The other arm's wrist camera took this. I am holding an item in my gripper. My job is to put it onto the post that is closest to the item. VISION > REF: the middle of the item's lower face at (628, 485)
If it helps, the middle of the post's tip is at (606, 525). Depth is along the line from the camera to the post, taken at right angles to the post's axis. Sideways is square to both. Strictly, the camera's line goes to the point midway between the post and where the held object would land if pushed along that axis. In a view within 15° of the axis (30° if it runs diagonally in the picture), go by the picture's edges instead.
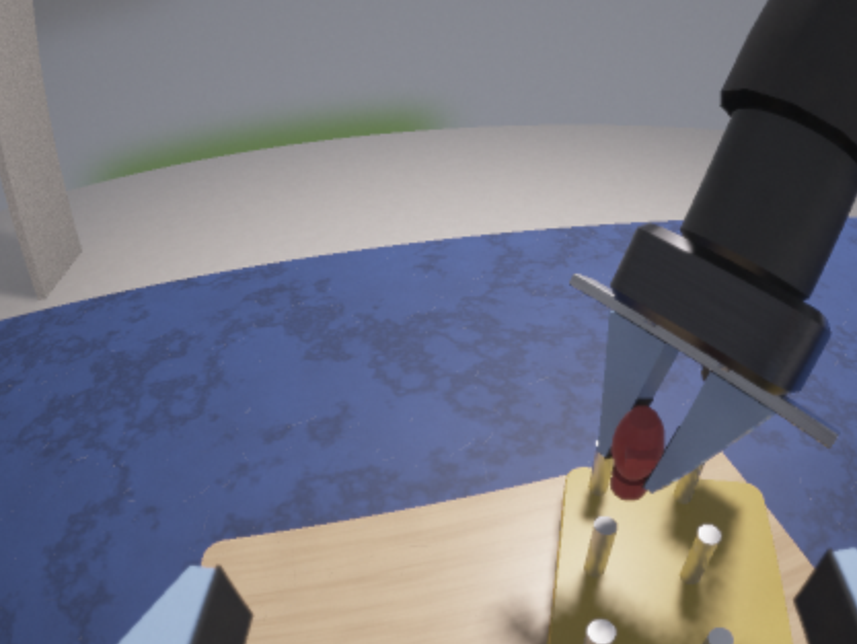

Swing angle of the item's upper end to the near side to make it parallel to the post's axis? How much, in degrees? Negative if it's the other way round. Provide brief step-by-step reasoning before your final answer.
If it were straight, the item would be seen about 45° from end-on
It's seen about 34° from end-on
Its upper end leans 45 - 34 = 11° to the near side, so its lower end points to the far side
So: -11

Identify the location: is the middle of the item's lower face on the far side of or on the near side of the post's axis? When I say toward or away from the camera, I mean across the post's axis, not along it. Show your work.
Lower end at (628, 485), post at (606, 525)
Gap along the axis ≈ 20.4 mm
Pushed straight on, it lands at (620, 514)
Its miss has a component of 14.2 px to the far side
Scale that way ≈ 1.63 px/mm
Offset = 14.2 / 1.63 = 8.7 mm
So: far side

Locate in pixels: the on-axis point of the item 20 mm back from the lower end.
(634, 459)

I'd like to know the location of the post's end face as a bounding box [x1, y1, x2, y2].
[594, 516, 617, 535]

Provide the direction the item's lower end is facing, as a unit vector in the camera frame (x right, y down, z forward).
[0.08, 0.70, 0.71]

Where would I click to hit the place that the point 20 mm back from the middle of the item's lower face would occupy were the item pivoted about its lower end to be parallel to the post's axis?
(637, 452)

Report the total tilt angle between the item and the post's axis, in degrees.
11
